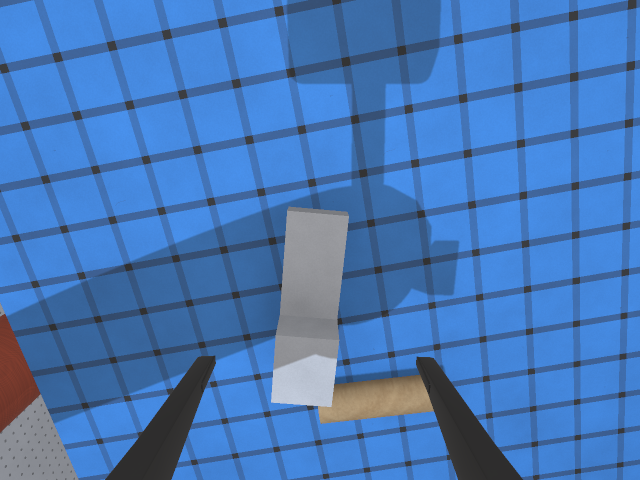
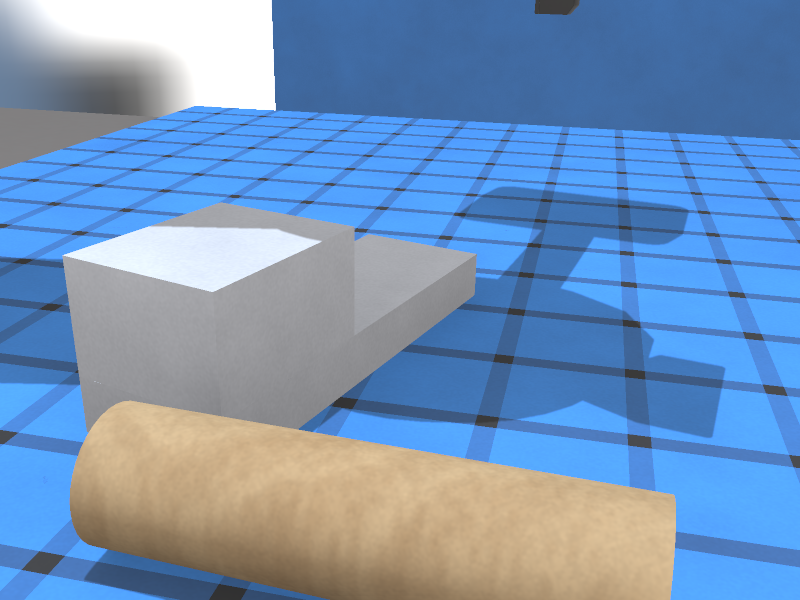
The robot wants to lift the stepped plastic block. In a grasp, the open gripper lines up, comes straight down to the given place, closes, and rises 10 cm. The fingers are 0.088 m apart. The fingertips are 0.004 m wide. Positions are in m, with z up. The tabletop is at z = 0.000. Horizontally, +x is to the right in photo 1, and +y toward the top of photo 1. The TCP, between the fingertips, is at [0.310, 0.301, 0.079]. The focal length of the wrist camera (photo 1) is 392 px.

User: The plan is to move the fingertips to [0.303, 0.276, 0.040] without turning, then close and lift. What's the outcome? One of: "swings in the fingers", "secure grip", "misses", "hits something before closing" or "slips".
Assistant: misses

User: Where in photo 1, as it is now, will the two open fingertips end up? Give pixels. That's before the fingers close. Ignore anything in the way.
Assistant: [223, 359] and [383, 360]

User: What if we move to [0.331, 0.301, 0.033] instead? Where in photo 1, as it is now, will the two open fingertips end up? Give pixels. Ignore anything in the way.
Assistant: [274, 312] and [433, 313]

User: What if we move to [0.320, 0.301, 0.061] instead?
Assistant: [245, 338] and [427, 339]

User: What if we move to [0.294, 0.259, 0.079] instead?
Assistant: [186, 439] and [374, 440]

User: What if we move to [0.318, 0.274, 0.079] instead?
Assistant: [237, 411] and [429, 412]

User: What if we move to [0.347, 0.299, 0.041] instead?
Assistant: [303, 323] and [468, 324]

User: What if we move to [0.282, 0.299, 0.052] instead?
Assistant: [174, 332] and [348, 333]

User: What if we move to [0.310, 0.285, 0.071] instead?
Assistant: [222, 379] and [409, 380]

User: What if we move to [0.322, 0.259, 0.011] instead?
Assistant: [266, 358] and [405, 358]
